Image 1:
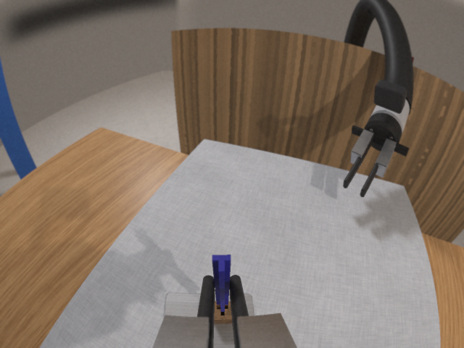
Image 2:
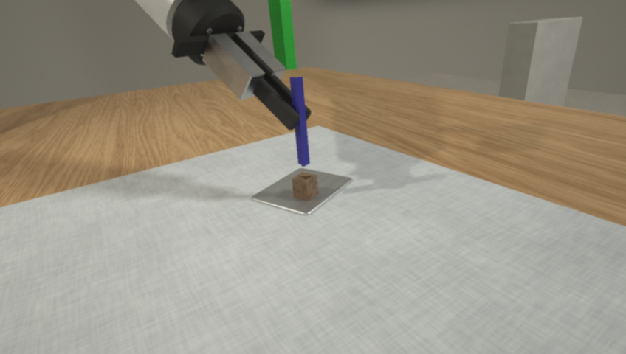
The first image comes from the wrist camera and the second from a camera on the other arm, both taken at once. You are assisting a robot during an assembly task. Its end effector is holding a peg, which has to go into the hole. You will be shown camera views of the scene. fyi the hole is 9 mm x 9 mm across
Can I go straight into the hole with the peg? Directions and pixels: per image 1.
Yes. It's lined up and straight, so push it straight in.
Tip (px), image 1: (222, 306)
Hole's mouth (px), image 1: (222, 310)
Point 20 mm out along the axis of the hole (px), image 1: (222, 303)
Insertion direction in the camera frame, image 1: [-0.03, 0.79, 0.62]
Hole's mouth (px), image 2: (304, 176)
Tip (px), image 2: (303, 164)
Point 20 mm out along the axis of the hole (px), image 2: (302, 156)
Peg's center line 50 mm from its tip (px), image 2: (297, 107)
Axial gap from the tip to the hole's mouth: 12 mm
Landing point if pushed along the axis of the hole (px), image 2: (304, 176)
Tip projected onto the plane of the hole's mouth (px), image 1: (222, 310)
